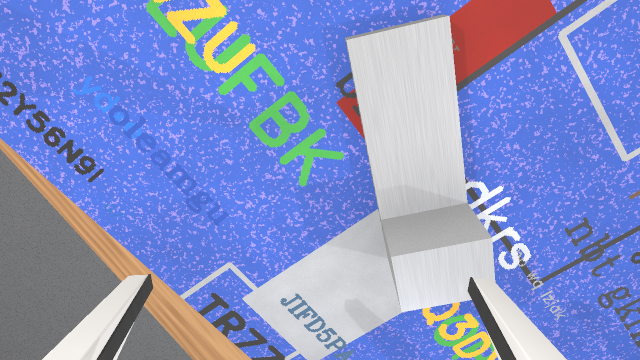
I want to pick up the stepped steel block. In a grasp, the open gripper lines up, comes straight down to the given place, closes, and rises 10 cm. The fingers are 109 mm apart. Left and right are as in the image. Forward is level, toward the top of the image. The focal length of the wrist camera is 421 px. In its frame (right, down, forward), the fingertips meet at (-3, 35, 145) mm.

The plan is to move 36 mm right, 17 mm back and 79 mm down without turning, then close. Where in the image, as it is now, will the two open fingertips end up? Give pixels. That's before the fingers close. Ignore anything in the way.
(279, 213) and (484, 215)

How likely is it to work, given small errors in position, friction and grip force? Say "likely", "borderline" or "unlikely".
likely

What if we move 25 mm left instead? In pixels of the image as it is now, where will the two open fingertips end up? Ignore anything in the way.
(80, 280) and (397, 283)

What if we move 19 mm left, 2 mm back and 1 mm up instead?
(97, 286) and (414, 289)

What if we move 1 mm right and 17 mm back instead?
(162, 318) and (464, 321)
